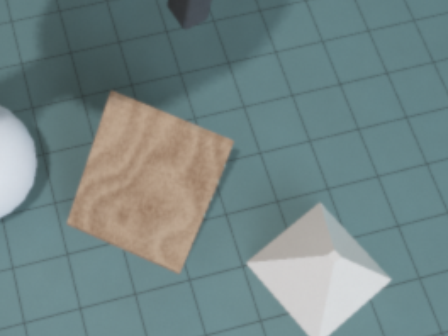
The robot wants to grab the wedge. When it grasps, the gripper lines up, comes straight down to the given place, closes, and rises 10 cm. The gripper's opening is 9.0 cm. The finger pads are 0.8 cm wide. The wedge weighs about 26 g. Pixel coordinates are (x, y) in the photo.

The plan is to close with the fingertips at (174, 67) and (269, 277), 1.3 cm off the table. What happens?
It slips out as the fingers close.
